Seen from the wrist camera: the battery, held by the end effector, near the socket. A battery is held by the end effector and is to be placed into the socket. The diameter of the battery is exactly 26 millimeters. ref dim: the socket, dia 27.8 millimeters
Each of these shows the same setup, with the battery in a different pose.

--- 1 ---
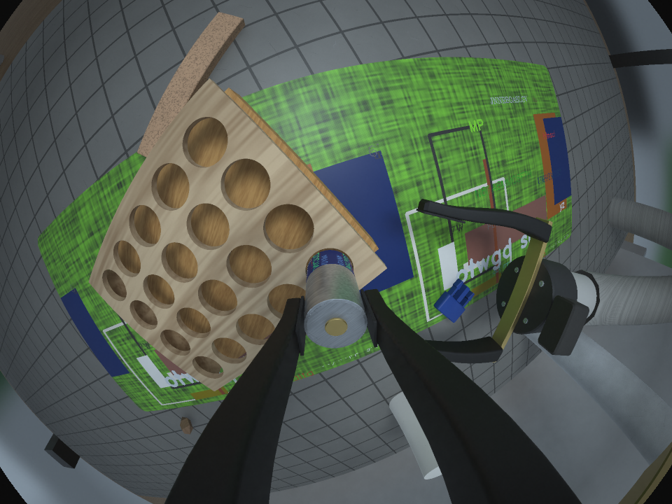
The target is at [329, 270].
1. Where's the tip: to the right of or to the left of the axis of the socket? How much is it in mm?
0.0 mm
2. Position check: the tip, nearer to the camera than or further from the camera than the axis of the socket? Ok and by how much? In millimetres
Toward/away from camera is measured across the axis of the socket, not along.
0.0 mm
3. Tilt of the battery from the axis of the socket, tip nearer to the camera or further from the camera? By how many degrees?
0°

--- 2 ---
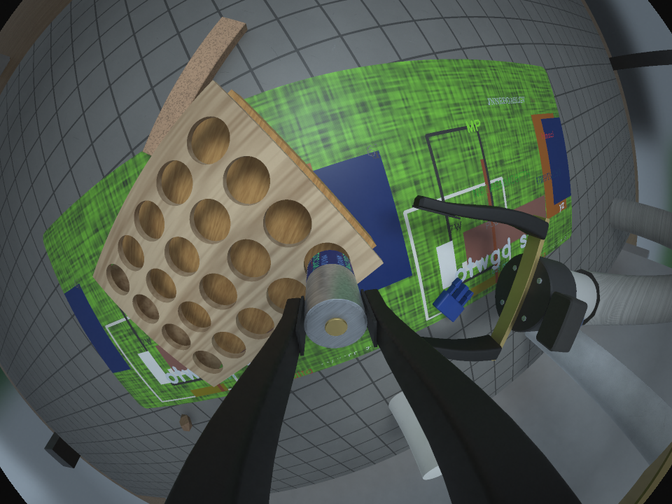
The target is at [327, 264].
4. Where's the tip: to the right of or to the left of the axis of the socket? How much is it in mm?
1.2 mm right
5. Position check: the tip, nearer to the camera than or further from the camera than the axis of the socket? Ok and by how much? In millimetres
1.6 mm further
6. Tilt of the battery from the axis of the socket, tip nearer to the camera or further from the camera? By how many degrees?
1° nearer

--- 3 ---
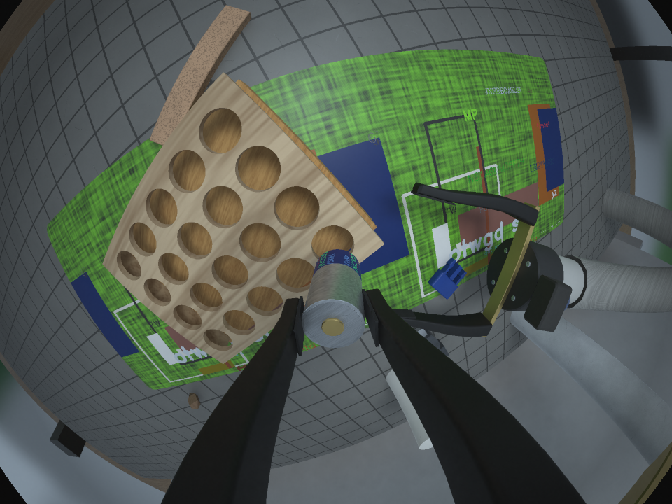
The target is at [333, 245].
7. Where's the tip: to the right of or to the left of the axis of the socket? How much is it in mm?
0.5 mm right
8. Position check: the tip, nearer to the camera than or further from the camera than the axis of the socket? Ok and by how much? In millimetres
5.2 mm further
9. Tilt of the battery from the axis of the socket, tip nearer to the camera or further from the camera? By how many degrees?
5° further

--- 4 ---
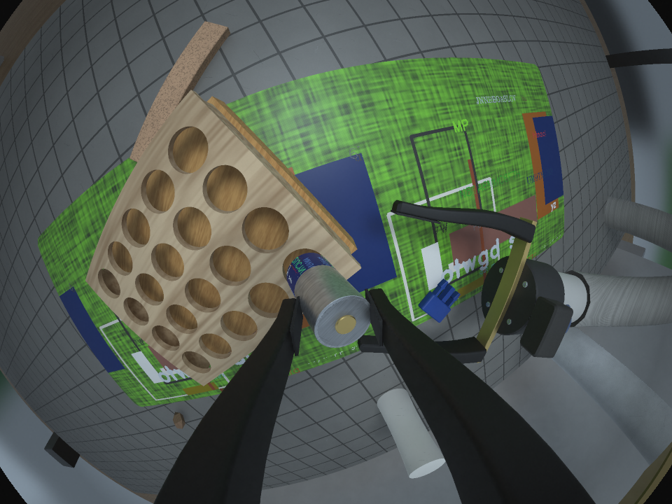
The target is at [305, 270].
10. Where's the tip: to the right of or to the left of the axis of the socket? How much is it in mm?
2.1 mm right
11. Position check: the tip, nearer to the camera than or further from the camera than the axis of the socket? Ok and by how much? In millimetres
1.8 mm nearer
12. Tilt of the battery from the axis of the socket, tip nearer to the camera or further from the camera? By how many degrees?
3° further

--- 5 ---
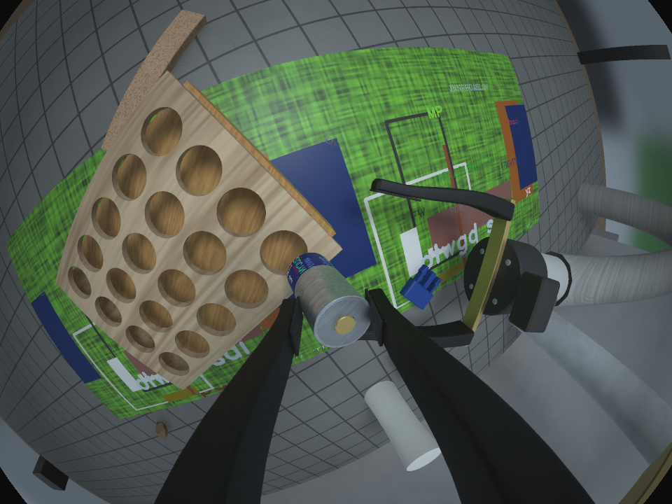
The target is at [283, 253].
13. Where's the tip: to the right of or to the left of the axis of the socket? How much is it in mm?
13.3 mm right
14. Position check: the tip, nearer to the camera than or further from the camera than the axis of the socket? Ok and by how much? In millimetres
11.6 mm further
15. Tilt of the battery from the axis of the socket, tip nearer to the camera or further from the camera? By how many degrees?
0°

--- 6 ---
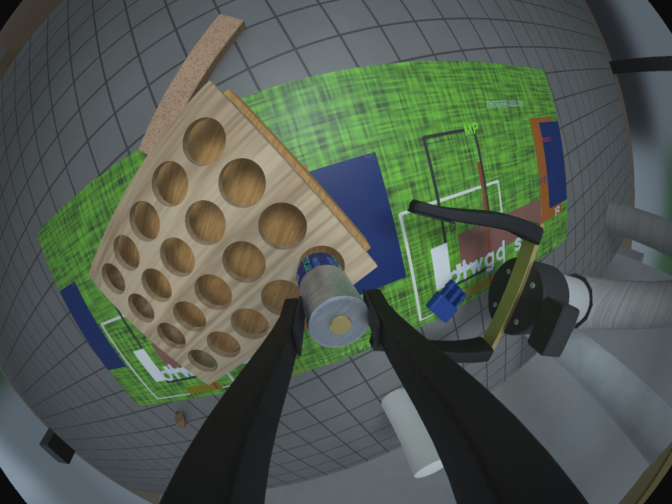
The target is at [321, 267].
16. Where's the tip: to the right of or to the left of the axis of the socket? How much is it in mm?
1.9 mm left
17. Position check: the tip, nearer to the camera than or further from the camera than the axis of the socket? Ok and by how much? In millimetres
1.0 mm further
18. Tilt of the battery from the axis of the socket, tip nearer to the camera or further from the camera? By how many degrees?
2° further

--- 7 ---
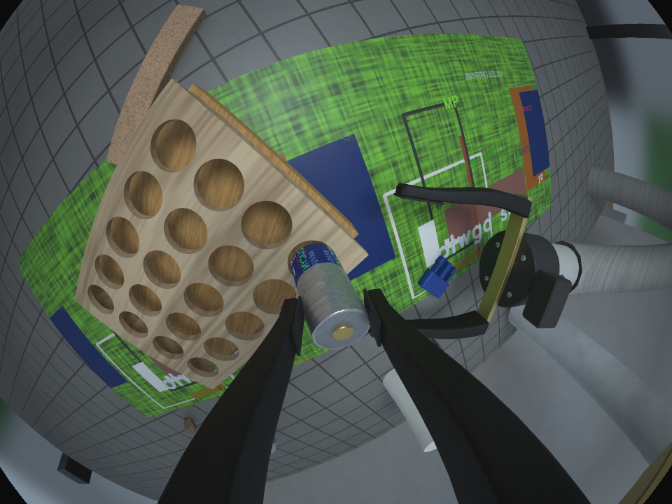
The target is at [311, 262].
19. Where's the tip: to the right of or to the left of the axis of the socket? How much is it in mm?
1.1 mm right
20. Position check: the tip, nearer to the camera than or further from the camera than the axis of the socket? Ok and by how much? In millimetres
1.8 mm nearer
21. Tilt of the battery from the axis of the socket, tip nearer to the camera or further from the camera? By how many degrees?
7° nearer

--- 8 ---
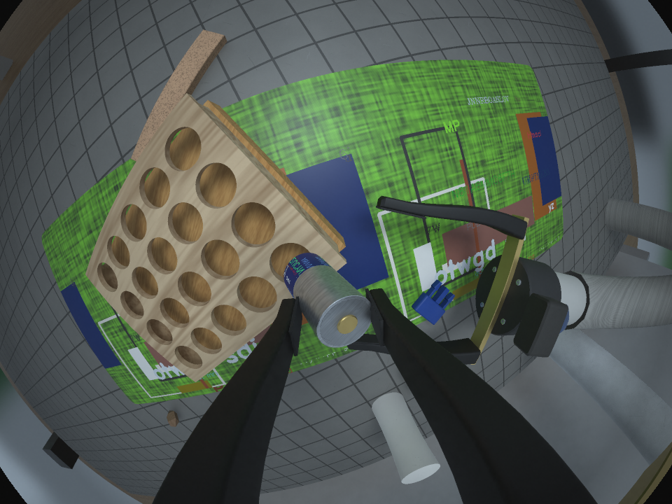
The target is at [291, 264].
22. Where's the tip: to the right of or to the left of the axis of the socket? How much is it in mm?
9.4 mm right
